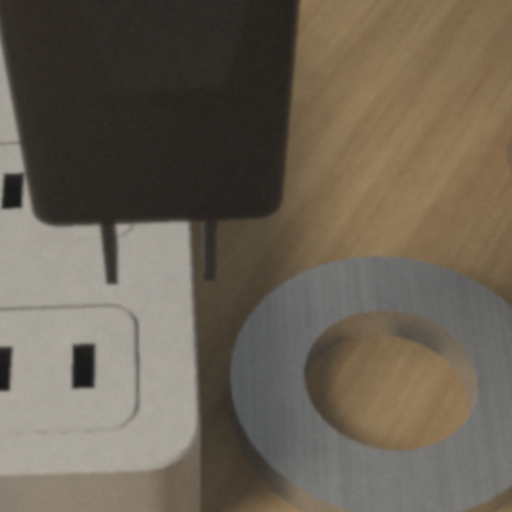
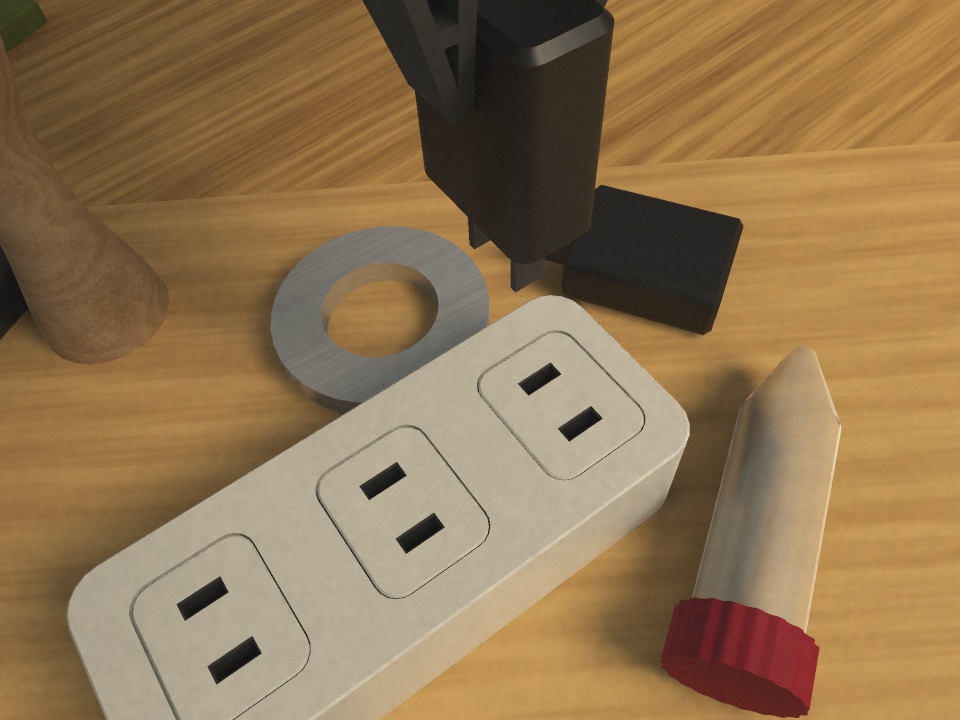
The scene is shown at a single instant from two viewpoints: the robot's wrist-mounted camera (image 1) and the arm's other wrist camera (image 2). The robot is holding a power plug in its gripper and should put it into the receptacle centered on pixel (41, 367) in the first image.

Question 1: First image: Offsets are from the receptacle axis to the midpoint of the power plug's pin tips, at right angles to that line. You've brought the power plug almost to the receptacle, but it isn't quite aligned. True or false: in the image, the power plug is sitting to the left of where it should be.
False
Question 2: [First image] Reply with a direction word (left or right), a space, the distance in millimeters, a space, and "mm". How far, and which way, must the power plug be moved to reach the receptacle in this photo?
left 18.4 mm
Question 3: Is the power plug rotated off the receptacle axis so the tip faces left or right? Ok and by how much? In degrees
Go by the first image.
0.1 degrees right
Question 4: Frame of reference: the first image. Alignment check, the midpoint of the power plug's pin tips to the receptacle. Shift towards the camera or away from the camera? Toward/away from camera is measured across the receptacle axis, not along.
away
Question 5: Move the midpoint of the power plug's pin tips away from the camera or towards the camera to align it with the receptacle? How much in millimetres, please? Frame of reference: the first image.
3.4 mm away
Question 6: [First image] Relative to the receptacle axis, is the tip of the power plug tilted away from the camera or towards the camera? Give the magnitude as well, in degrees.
0.8 degrees away
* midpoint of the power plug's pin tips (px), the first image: (160,265)
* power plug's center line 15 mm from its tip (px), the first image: (156,185)
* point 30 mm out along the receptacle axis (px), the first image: (13,231)
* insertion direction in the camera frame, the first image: [0.05, 0.55, 0.84]
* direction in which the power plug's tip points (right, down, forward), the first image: [0.05, 0.53, 0.84]
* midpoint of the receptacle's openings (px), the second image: (559,400)
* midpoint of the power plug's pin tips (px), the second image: (506,261)
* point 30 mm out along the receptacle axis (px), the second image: (566,309)
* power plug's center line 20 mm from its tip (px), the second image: (505,180)
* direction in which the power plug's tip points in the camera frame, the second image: [0.04, 0.55, 0.83]
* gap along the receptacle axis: 23.7 mm
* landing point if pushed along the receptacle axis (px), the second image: (508,335)
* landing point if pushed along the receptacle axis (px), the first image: (165,370)
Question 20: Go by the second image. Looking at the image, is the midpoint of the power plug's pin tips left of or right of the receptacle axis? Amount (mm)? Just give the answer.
10.6 mm left
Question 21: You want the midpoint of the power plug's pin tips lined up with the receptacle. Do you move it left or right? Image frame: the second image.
right
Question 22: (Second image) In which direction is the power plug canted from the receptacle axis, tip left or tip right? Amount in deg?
0.6 degrees left
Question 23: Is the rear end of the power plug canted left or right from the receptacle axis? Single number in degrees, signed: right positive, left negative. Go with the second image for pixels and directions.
+0.6
